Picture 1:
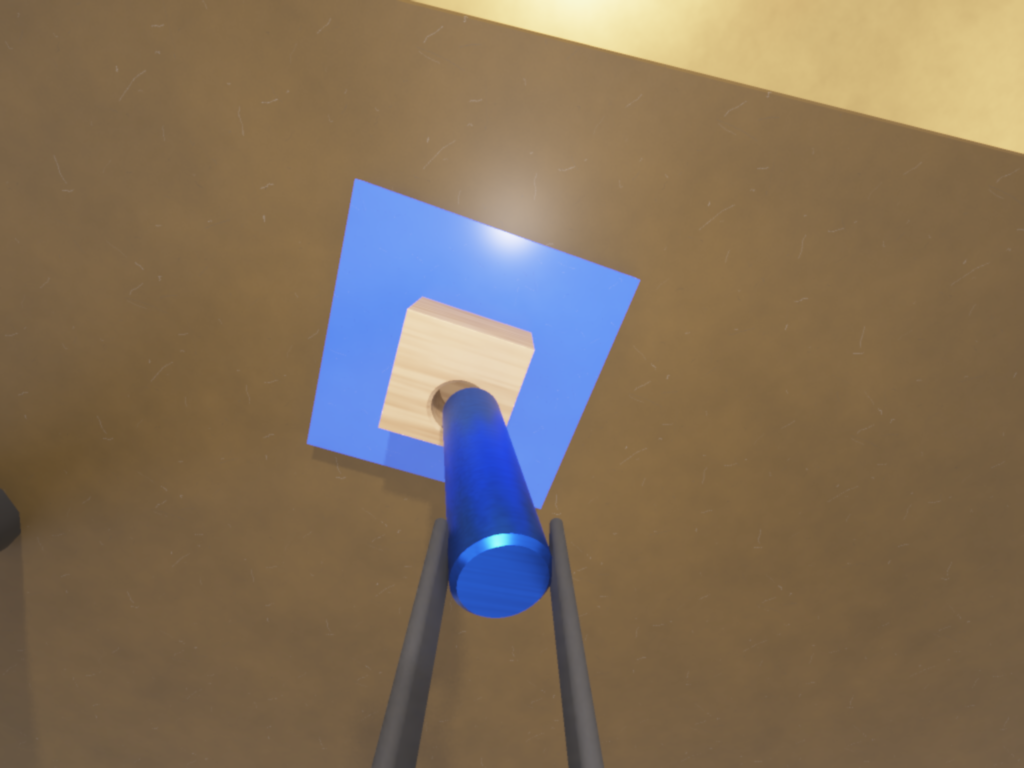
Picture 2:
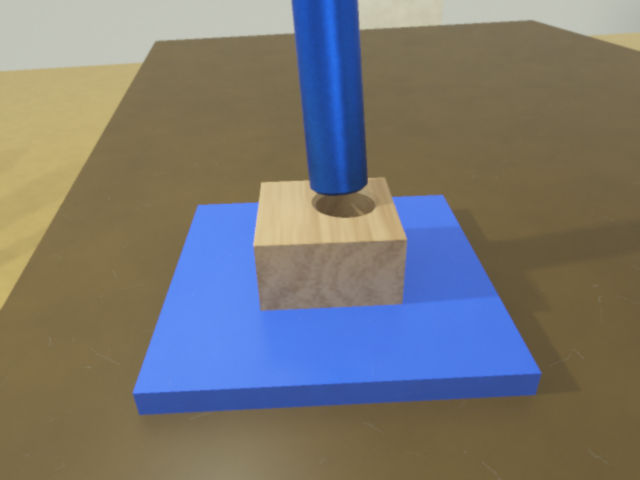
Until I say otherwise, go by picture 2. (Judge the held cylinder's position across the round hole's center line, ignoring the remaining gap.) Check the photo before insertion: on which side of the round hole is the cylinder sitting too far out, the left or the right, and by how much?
The left, 3.2 mm
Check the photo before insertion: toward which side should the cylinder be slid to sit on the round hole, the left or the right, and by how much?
The right, 3.2 mm
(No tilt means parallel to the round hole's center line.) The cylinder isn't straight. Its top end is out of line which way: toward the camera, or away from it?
away
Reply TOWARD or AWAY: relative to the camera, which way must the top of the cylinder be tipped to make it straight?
TOWARD
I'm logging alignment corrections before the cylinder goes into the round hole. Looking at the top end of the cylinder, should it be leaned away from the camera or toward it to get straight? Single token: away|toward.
toward
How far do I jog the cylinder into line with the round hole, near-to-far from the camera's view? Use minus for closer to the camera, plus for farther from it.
-6.2 mm
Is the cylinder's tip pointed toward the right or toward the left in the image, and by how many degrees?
Toward the right, 4°
